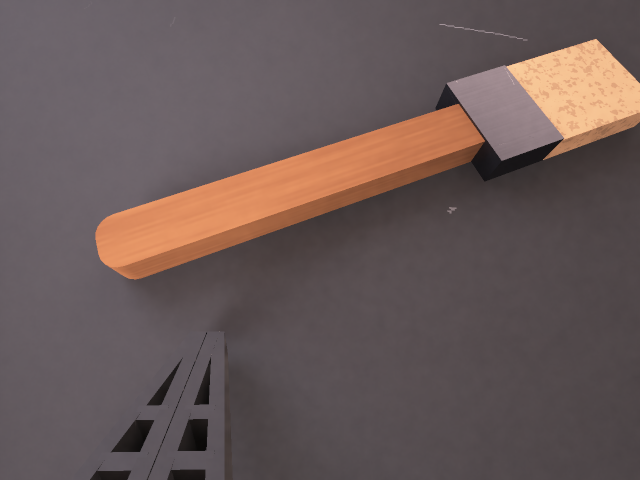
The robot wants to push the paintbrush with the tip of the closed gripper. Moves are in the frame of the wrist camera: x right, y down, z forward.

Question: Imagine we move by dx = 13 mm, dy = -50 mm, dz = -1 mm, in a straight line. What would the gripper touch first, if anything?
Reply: Nothing

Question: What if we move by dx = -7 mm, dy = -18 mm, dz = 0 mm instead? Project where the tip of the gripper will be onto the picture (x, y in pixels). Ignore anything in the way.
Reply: [185, 278]

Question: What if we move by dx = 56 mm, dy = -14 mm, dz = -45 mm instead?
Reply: [474, 332]

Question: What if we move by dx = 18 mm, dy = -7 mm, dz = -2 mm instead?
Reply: [270, 319]

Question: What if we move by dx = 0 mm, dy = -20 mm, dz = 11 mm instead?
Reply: [220, 270]
